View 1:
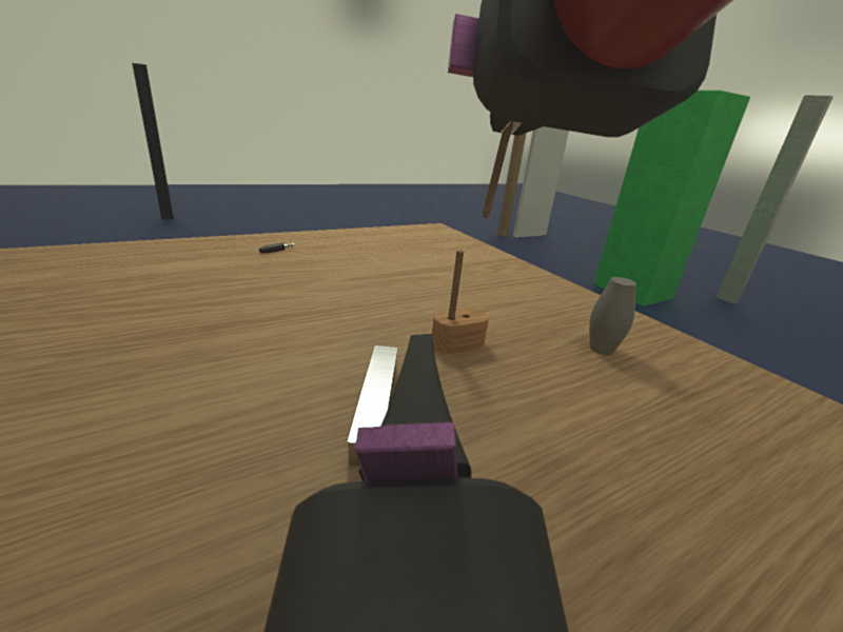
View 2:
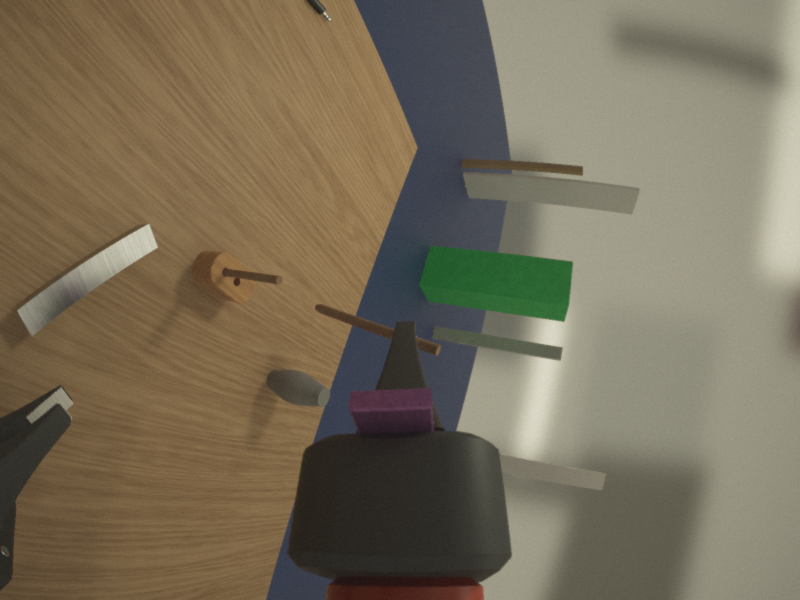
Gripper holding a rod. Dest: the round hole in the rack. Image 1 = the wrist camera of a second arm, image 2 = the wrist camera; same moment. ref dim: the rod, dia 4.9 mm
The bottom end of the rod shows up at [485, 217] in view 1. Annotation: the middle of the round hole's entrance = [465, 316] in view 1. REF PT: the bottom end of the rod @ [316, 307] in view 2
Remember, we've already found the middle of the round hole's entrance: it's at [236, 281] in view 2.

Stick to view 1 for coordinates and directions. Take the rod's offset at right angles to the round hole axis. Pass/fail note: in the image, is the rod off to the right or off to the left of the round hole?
Off to the right

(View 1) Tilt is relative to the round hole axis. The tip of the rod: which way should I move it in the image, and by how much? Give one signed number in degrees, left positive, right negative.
-5°

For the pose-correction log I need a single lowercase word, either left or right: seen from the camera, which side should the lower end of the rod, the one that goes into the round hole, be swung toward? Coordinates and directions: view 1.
right

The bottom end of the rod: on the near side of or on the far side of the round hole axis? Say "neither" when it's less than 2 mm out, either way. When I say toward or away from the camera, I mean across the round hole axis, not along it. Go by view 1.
Near side

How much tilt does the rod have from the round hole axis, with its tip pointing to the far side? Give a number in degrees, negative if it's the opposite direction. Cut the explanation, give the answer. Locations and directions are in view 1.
+5

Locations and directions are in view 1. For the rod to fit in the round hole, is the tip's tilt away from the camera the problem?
Yes
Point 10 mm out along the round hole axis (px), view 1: [467, 303]
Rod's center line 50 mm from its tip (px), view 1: [506, 131]
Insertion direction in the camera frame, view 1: [-0.08, 0.89, 0.44]
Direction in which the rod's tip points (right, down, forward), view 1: [-0.15, 0.83, 0.53]
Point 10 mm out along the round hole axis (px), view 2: [246, 283]
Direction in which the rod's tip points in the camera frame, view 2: [-0.86, -0.26, 0.43]
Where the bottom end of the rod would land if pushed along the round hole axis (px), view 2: [230, 290]
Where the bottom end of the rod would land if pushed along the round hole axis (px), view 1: [469, 320]
